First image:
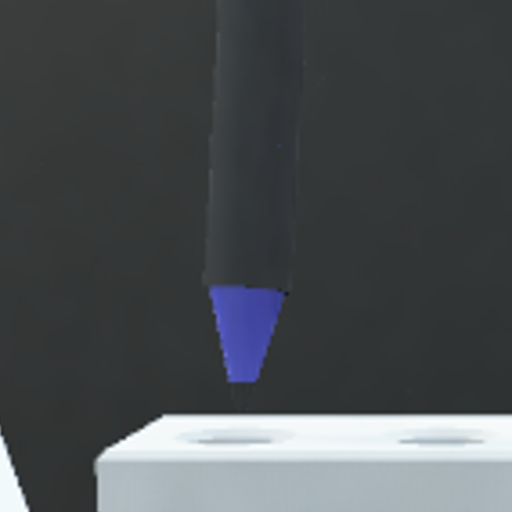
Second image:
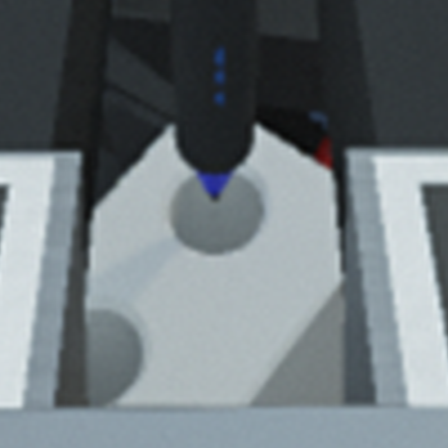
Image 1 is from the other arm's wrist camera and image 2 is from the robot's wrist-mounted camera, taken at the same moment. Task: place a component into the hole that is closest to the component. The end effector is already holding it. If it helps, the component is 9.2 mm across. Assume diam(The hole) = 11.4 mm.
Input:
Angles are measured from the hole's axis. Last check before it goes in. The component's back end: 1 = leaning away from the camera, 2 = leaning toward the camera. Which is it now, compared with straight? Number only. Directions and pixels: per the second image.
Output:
2
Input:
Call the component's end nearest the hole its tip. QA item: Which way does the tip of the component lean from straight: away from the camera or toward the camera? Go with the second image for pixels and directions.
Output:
The tip leans 7° away from the camera.
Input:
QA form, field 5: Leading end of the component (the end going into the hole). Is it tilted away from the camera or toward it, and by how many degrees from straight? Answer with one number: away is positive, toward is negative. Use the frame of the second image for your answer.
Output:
7°
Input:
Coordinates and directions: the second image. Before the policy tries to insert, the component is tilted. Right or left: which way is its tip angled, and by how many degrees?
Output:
Left, 3 degrees
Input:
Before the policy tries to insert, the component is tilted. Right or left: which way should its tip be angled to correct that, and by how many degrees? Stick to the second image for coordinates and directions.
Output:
Right, 3 degrees
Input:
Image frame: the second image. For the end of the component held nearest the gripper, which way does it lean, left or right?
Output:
right
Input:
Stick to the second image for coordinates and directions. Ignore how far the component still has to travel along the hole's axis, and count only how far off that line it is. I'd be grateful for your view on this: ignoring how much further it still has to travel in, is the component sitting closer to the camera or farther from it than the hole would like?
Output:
closer
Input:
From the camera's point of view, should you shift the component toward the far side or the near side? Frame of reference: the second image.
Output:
The far side
